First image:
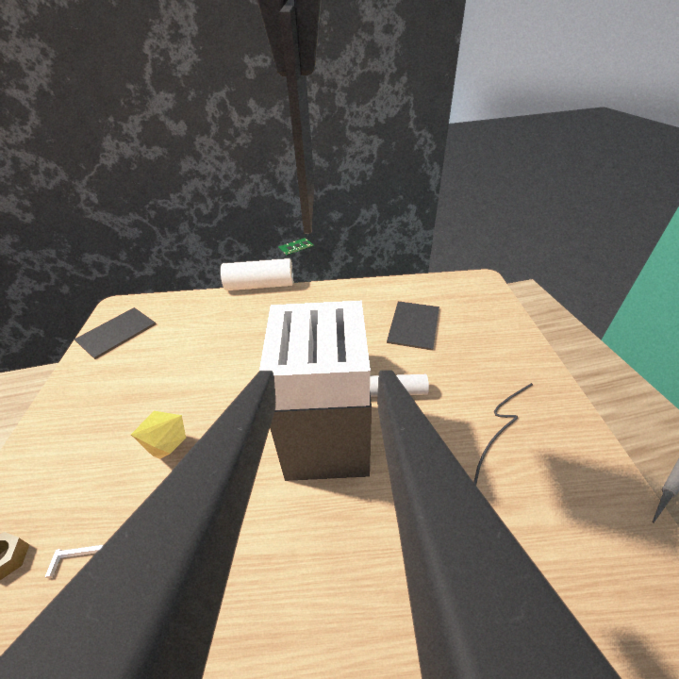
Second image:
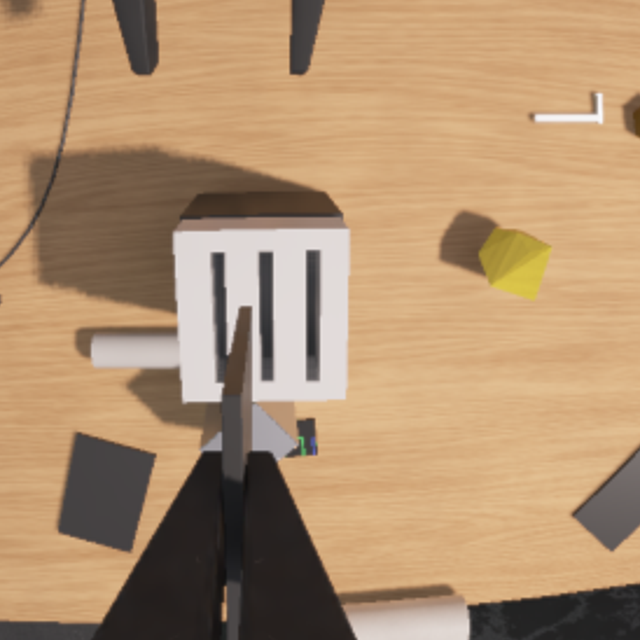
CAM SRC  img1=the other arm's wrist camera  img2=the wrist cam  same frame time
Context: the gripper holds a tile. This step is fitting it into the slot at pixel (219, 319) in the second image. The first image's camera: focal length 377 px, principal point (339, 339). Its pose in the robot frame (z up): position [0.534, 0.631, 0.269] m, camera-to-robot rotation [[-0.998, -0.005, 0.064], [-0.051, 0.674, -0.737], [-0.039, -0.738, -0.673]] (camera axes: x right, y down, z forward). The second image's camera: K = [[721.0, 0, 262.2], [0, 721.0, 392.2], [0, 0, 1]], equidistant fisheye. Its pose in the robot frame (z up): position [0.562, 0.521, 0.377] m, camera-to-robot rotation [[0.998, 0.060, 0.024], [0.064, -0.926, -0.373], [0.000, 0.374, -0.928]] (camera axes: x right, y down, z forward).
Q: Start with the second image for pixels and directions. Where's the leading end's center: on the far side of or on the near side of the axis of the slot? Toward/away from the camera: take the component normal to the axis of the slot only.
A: Near side

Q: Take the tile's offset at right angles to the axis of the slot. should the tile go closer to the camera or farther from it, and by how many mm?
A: farther from the camera, 4.6 mm

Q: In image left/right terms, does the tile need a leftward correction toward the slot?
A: Yes

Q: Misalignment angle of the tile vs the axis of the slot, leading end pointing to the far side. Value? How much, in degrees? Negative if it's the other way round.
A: 4

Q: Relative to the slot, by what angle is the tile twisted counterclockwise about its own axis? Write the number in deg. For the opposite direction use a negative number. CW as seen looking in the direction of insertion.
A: -1

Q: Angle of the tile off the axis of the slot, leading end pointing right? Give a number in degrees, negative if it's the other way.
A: 1

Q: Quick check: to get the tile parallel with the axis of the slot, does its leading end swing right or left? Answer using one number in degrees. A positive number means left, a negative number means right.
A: 1
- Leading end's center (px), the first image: (309, 206)
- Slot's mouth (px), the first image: (340, 333)
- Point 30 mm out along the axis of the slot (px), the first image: (338, 297)
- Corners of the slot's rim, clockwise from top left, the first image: (335, 308), (343, 308), (346, 361), (337, 362)
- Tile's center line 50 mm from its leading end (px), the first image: (299, 92)
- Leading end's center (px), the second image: (246, 397)
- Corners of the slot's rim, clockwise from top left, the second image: (209, 252), (224, 251), (229, 382), (215, 383)
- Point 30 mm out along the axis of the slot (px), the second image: (215, 342)
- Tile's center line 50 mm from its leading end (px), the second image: (239, 470)
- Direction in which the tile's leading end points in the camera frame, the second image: [0.01, -0.30, 0.95]
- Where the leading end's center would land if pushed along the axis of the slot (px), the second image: (251, 312)
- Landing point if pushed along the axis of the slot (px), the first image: (322, 336)
